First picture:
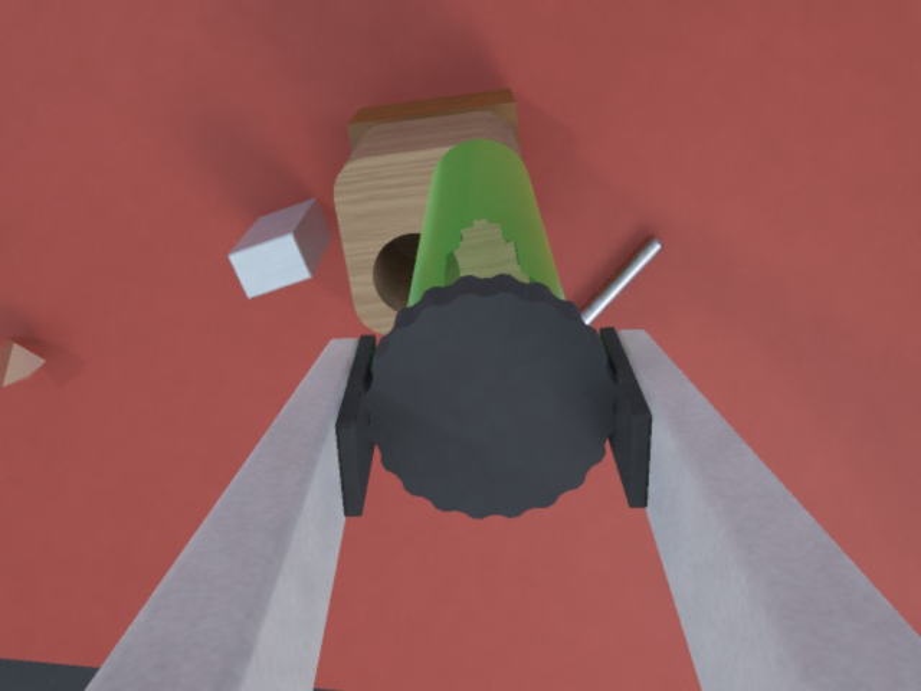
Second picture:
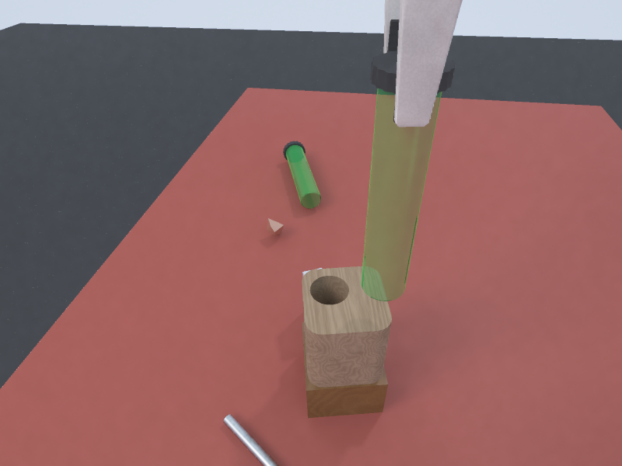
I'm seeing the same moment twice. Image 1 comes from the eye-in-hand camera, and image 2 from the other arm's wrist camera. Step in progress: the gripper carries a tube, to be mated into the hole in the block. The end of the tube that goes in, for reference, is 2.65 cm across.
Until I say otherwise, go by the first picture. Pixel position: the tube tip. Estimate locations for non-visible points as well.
(480,188)
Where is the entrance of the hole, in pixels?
(416,275)
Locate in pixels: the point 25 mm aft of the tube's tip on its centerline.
(481,211)
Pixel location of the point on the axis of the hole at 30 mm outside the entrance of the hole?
(411,309)
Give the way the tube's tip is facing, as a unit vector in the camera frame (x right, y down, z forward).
[0.00, -0.39, 0.92]
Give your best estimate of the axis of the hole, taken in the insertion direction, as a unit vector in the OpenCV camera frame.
[-0.01, -0.39, 0.92]
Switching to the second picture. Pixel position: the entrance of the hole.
(329,289)
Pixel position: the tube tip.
(382,285)
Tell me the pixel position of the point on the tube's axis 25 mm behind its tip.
(386,255)
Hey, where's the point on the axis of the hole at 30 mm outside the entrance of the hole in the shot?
(329,258)
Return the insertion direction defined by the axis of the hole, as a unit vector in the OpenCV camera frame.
[0.02, 0.76, 0.64]
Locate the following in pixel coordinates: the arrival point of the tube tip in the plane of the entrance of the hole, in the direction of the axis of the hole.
(379,313)
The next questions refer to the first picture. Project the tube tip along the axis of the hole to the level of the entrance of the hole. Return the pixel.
(479,168)
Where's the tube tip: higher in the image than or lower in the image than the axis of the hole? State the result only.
higher
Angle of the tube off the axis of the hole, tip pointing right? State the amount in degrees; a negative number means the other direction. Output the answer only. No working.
0
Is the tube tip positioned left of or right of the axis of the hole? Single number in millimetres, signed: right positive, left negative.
19
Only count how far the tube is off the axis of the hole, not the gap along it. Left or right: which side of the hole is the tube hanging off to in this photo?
right
